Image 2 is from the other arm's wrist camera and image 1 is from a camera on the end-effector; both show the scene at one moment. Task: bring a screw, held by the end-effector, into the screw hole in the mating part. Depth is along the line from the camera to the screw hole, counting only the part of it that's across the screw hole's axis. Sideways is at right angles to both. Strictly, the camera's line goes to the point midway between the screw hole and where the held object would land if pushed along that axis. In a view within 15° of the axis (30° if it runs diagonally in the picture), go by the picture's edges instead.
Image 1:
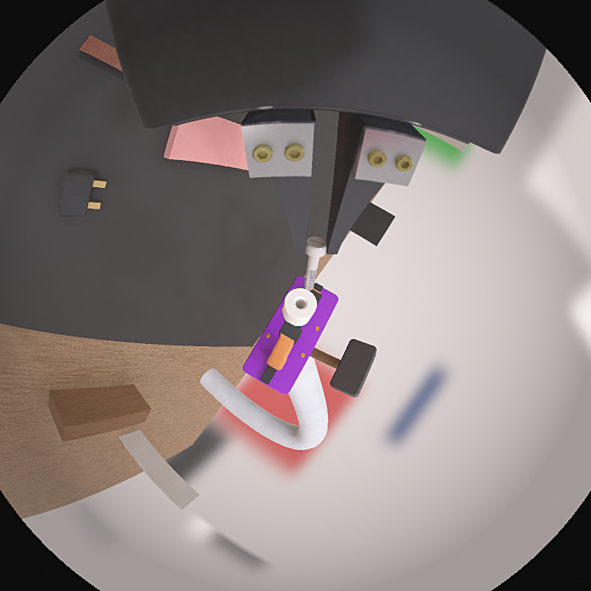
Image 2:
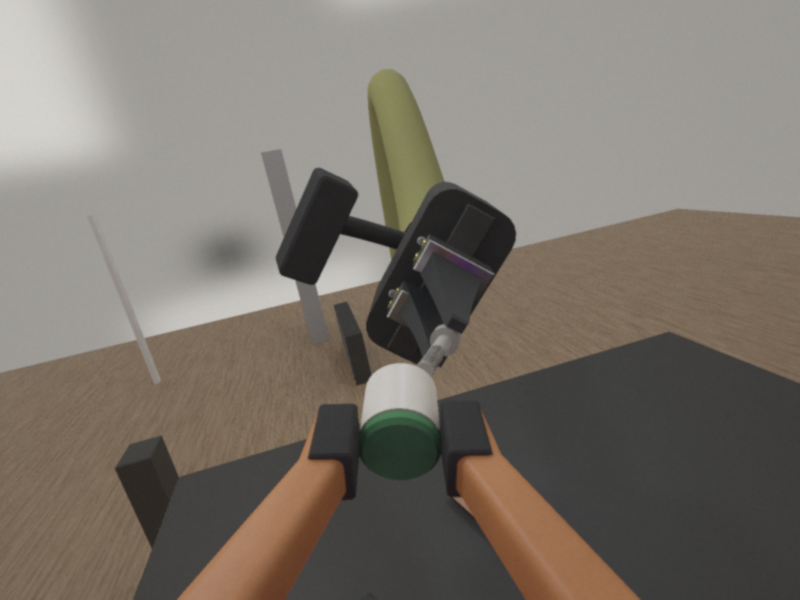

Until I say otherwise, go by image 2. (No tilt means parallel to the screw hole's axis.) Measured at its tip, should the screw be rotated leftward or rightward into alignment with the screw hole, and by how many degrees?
Rightward, 17°
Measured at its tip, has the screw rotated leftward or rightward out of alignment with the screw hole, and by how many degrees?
Leftward, 17°
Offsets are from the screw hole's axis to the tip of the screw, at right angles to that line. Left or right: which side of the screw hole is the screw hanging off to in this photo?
right
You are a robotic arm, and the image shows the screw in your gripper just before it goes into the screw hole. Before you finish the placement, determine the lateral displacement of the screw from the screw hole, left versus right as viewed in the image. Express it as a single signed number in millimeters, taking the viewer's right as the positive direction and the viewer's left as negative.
+8 mm
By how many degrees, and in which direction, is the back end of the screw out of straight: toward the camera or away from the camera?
11°, away from the camera
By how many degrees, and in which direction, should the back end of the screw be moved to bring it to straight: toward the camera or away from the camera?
11°, toward the camera
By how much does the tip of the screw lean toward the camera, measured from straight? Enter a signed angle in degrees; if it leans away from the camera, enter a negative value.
11°
